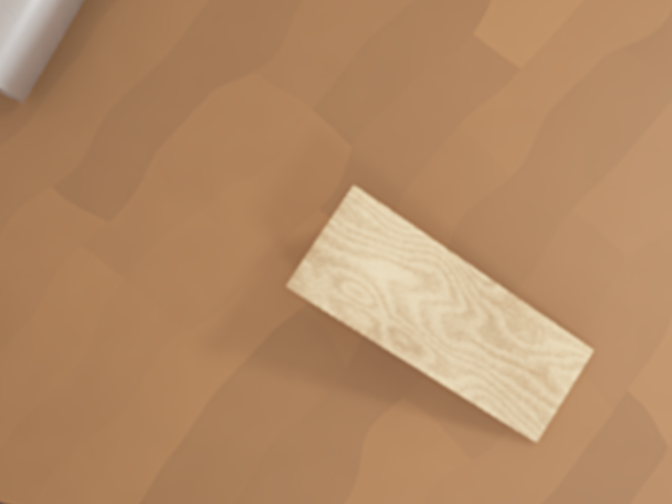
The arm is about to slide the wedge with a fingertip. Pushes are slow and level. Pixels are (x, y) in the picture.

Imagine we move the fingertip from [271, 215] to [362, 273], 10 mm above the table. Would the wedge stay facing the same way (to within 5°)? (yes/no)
yes
